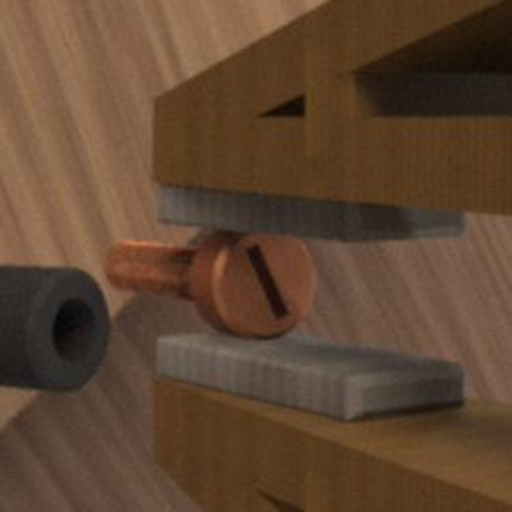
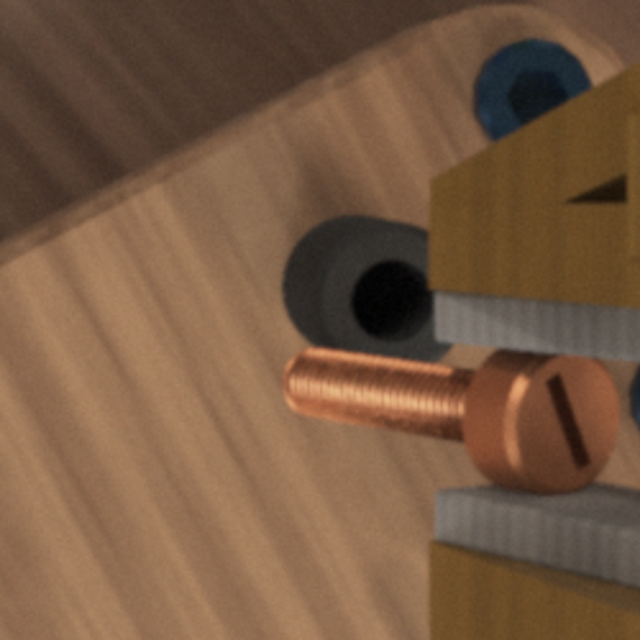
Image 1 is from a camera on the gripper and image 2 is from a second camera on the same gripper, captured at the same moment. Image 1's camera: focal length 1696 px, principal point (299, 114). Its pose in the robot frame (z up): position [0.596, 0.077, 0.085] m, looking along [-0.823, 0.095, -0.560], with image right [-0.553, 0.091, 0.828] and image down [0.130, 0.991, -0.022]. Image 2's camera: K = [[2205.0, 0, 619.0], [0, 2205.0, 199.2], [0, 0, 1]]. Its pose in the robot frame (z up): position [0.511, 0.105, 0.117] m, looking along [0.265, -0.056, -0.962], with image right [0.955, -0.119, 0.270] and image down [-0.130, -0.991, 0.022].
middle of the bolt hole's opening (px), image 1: (74, 330)
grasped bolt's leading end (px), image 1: (126, 265)
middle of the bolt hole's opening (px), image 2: (392, 301)
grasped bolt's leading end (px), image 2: (309, 380)
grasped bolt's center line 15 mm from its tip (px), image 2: (533, 416)
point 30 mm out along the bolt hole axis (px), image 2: (560, 365)
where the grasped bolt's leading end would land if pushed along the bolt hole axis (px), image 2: (307, 379)
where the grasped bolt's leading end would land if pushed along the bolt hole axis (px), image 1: (116, 265)

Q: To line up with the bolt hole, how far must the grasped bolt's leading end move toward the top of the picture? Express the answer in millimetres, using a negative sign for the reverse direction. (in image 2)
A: 3.3
